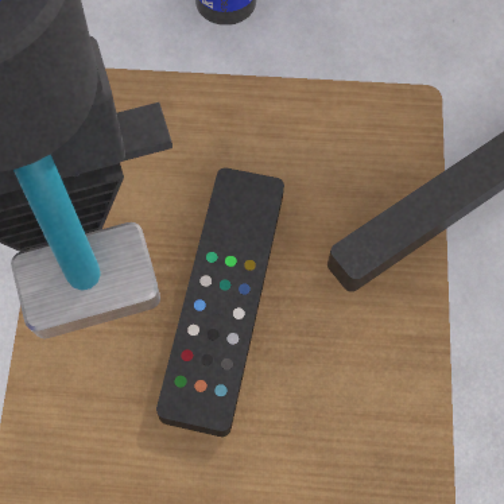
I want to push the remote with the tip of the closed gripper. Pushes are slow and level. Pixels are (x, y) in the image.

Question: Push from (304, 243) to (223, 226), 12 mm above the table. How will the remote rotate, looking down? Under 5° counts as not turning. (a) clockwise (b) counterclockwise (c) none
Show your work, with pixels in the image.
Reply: In the image, it goes mostly left.
The center of mass is at (223, 296).
The push's line passes above the center of mass.
Pushing left, above the center of mass, turns it counterclockwise.
Answer: b
